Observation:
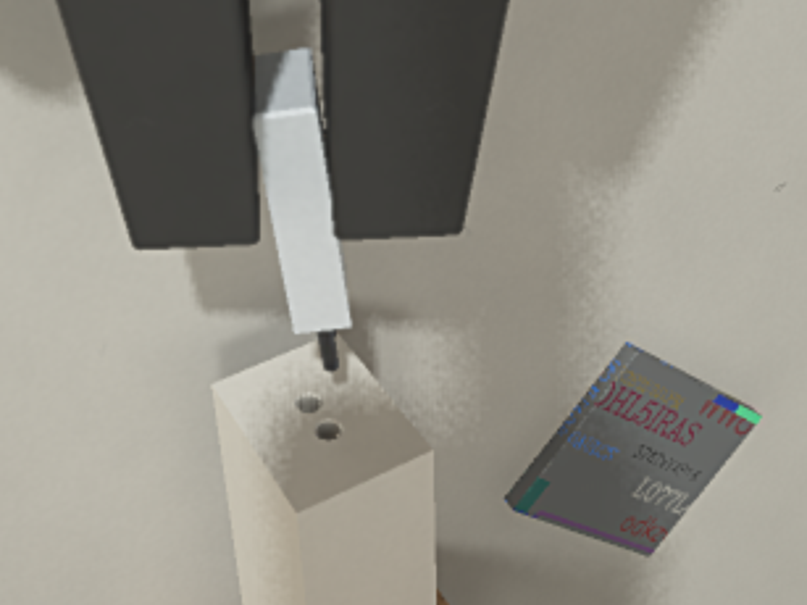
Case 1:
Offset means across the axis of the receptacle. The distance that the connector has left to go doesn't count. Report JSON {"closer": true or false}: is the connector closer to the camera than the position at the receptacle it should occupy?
{"closer": false}
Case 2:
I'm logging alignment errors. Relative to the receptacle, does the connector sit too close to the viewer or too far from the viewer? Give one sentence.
It sits too far from the viewer.
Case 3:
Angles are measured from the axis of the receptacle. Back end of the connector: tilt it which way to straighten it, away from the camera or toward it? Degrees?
Away from the camera, 3°
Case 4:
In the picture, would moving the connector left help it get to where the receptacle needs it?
Yes
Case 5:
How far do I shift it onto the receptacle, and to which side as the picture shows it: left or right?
1.4 mm to the left
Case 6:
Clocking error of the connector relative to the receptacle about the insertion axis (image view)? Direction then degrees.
CW 26 deg
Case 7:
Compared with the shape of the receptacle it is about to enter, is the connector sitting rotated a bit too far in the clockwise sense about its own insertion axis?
Yes
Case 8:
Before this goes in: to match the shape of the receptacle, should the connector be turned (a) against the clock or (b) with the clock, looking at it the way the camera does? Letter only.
a
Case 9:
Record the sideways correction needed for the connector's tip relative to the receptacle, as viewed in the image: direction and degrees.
Left, 4°
